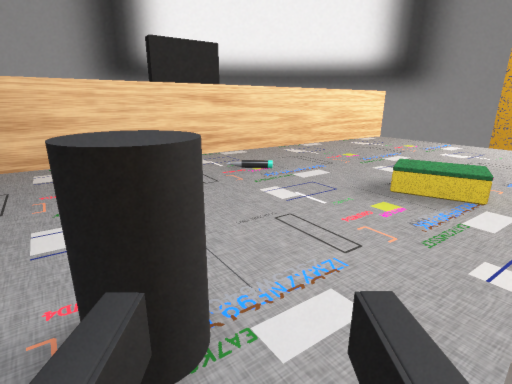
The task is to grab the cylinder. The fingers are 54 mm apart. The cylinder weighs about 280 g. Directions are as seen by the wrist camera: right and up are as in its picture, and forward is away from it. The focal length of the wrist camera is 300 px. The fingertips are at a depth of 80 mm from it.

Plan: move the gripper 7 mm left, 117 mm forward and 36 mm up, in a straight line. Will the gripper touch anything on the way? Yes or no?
Yes

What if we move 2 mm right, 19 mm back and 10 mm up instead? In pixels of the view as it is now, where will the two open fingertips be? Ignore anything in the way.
(122, 315) and (388, 314)

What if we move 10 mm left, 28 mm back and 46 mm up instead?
(28, 126) and (341, 127)

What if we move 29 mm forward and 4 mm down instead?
(177, 301) and (325, 300)

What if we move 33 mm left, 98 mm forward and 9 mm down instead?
(152, 267) and (244, 266)
